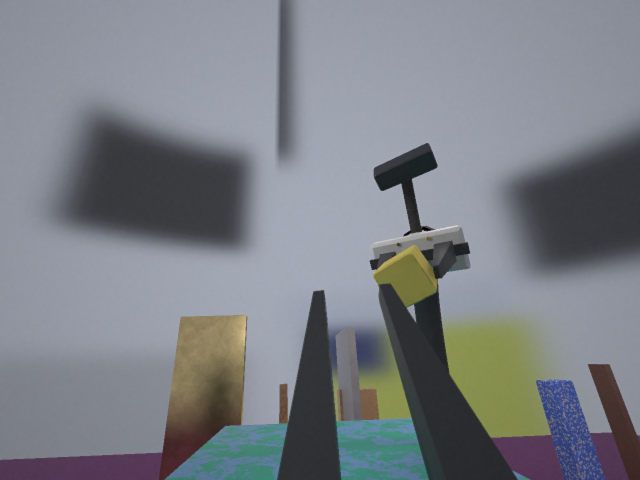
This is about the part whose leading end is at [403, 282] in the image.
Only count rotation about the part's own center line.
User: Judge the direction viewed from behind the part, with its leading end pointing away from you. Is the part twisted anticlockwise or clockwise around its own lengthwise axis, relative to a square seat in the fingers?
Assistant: Clockwise
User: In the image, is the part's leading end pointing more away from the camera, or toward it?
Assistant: Toward
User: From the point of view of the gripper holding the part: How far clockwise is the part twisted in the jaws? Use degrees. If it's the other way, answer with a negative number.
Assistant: 21
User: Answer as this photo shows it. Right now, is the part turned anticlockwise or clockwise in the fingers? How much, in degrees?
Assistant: Anticlockwise, 21°
